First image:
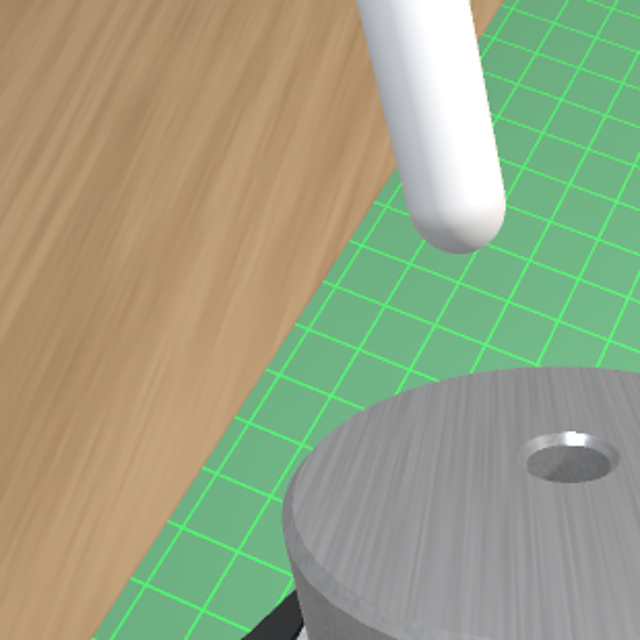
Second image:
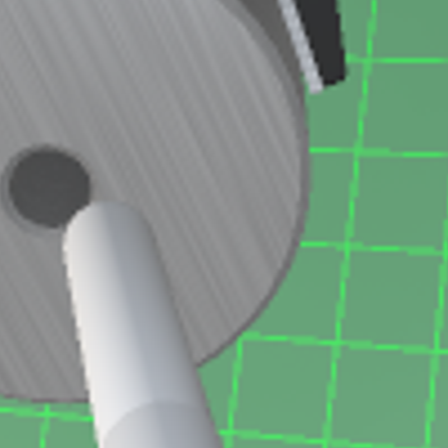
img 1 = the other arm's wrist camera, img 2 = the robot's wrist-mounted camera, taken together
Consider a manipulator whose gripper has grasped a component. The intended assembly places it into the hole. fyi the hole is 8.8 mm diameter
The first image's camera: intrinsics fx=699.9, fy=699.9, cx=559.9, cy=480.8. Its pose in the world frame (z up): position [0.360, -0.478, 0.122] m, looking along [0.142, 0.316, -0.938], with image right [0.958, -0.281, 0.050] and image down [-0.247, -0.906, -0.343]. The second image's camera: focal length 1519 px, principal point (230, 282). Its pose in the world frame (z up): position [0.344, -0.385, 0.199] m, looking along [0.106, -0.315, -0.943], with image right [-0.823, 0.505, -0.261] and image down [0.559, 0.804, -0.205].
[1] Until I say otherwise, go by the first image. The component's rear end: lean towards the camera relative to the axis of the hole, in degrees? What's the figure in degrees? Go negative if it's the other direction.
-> -5
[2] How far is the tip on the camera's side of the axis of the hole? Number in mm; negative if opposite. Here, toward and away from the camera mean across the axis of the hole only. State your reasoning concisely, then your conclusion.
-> The first image: tip at (467, 252), hole at (568, 456)
The second image: tip at (105, 228), hole at (49, 192)
Let g be the gap along the axis, d the offset away from the first image's camera, and s the offset to the right in the first image
s ≈ -9.1 mm
In the first image it looks 17.4 mm out along the axis: 0.88 g + 0.48 d + 0.03 s = 17.4
In the second image it looks 5.9 mm across the axis (right is positive): 0.68 d - 0.74 s = 5.9
Solving: g = 20.8 mm, d = -1.2 mm
Answer: 1.2
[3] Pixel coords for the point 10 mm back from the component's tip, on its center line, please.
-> (439, 123)
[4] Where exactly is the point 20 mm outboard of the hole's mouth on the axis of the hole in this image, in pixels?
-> (571, 259)
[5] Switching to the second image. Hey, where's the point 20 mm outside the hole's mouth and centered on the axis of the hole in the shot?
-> (23, 270)
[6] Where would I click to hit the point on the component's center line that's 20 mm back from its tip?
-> (129, 326)
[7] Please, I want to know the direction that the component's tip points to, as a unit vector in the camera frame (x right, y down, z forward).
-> [-0.17, -0.42, 0.89]
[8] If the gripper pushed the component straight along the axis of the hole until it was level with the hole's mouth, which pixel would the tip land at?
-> (123, 151)
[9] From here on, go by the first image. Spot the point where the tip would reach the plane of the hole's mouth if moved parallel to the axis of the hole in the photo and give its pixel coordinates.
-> (479, 463)
